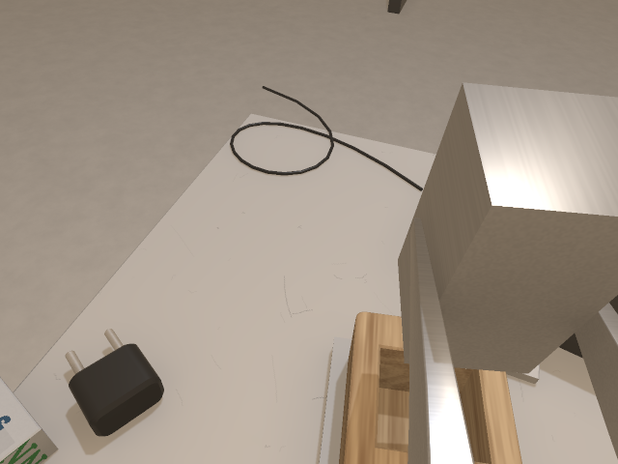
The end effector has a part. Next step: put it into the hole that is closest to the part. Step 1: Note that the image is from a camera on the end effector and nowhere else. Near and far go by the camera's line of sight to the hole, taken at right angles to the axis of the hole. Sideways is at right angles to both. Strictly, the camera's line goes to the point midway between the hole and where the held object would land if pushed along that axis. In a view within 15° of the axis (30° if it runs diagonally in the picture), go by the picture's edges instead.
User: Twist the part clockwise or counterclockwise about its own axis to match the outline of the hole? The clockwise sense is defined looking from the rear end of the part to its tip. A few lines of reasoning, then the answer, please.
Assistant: Across its tip, its midline runs from (400, 307) to (515, 317)
Matched to the hole, that would run from (400, 303) to (515, 321)
So it's rolled about 5° counterclockwise
Answer: clockwise
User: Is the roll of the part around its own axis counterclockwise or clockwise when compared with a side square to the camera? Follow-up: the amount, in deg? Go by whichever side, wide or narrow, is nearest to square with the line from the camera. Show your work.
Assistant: Across its tip, its midline runs from (400, 307) to (515, 317)
Square to the camera, that would run from (408, 280) to (511, 347)
So it's rolled about 34° counterclockwise
Answer: counterclockwise, 34°
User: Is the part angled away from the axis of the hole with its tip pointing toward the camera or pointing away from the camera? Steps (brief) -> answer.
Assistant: If it were straight, the part would be seen about 40° from end-on
It's seen about 35° from end-on
Its rear end leans 40 - 35 = 5° toward the camera, so its tip points away from the camera
Answer: away
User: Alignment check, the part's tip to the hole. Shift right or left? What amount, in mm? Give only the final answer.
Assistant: right, 3.9 mm
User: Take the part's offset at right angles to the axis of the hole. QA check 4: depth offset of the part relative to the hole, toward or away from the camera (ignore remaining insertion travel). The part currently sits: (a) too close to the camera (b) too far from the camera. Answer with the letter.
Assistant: b
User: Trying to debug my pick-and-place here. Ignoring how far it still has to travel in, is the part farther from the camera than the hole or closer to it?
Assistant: Farther
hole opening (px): (431, 399)
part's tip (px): (458, 312)
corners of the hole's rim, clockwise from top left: (380, 346), (478, 360), (492, 463), (377, 445)
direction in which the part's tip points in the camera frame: [-0.07, 0.62, 0.78]
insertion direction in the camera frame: [-0.05, 0.72, 0.69]
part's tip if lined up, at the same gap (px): (462, 334)
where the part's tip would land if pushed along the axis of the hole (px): (428, 379)
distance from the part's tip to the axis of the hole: 8.2 mm
